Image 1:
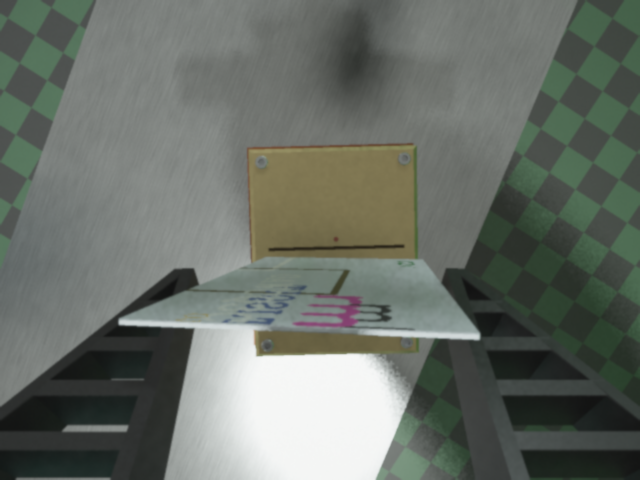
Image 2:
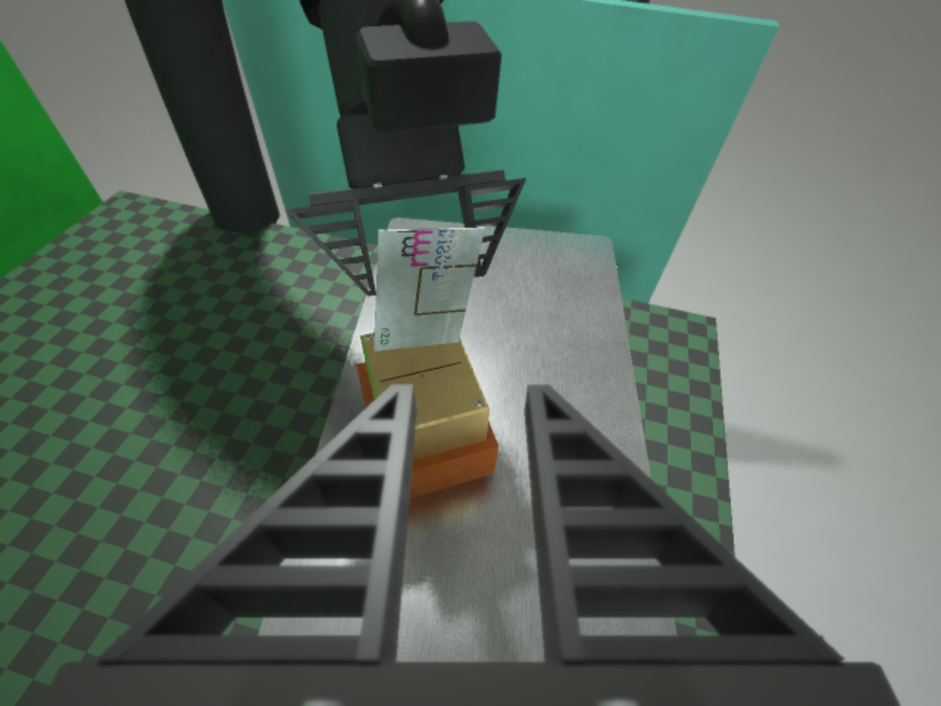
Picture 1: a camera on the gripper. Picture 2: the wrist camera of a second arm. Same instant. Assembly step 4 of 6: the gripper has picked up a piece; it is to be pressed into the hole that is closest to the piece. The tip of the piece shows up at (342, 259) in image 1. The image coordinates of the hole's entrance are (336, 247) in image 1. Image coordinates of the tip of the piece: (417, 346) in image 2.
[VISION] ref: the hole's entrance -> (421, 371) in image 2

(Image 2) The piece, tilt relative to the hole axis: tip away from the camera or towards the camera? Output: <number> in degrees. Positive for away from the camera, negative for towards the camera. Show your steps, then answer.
If it were straight, the piece would be seen about 40° from end-on
It's seen about 43° from end-on
Its back end leans 43 - 40 = 3° away from the camera, so its tip points towards the camera
Answer: -3
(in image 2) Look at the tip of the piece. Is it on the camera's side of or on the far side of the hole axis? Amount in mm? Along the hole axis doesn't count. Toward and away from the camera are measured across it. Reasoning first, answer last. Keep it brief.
Tip at (417, 346), hole at (421, 371)
Gap along the axis ≈ 24.4 mm
Pushed straight in, it lands at (418, 369)
Its miss has a component of 2.2 px away from the camera
Scale that way ≈ 1.21 px/mm
Offset = 2.2 / 1.21 = 1.8 mm
Answer: 1.8 mm to the far side
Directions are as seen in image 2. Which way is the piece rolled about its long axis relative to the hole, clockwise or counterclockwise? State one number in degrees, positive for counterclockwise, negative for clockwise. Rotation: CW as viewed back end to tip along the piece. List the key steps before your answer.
Across its tip, its midline runs from (376, 350) to (456, 342)
Matched to the hole, that would run from (376, 351) to (455, 341)
So it's rolled about 1° clockwise
Answer: -1
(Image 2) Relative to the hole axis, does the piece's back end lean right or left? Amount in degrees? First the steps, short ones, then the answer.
Tip at (417, 346)
50 mm back along its center line: (425, 284)
If it were straight, that would be at (413, 287)
The difference has a component of 12.6 px right
At about 1.84 px/mm, that's 12.6 / 1.84 = 6.8 mm
Its back end leans asin(6.8 / 50) = 8° that way, so its tip points left
Answer: 8° right
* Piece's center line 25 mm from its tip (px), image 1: (334, 269)
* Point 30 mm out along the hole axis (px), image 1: (339, 255)
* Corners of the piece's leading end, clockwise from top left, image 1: (270, 256), (418, 259), (418, 261), (270, 259)
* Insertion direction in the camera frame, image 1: [0.00, -0.06, 1.00]
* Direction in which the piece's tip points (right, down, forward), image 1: [0.14, -0.07, 0.99]
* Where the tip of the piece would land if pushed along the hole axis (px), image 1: (339, 253)
